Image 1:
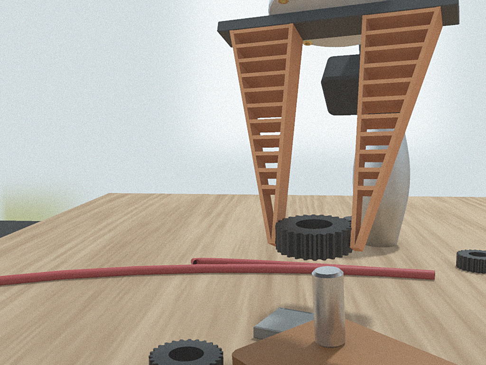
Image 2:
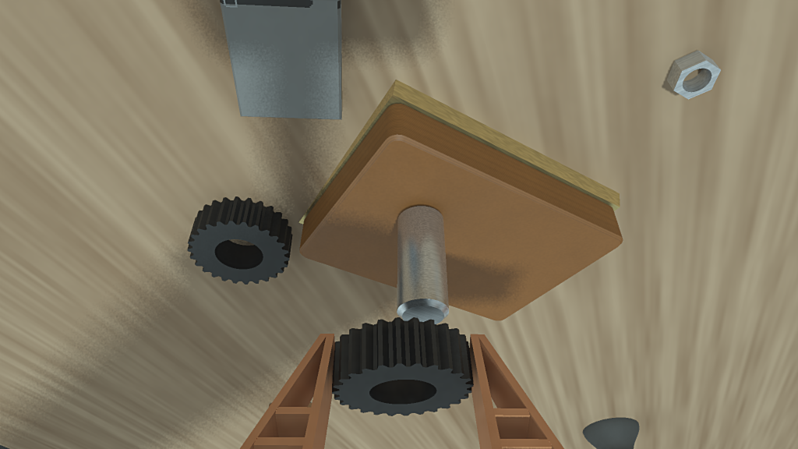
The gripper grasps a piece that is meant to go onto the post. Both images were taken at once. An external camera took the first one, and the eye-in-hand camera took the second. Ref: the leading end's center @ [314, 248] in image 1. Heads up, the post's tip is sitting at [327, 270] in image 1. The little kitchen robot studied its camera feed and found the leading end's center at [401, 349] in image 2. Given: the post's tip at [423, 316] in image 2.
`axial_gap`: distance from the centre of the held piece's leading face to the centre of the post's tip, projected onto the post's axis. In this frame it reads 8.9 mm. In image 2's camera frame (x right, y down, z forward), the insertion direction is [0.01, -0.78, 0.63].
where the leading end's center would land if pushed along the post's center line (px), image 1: [315, 269]
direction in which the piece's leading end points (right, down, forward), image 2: [-0.03, -0.79, 0.61]
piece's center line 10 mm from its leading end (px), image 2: [402, 391]
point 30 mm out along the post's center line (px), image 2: [426, 443]
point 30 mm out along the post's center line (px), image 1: [324, 198]
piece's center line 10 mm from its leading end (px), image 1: [314, 224]

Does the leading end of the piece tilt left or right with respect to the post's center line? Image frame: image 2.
left

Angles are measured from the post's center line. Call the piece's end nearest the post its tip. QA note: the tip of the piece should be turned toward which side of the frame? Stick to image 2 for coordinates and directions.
Right
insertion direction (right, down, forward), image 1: [0.06, 0.99, 0.16]
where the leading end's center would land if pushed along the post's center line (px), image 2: [401, 315]

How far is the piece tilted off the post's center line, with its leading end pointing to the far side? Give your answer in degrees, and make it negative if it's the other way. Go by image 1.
1.6

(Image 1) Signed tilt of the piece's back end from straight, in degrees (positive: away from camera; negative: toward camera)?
-1.6°
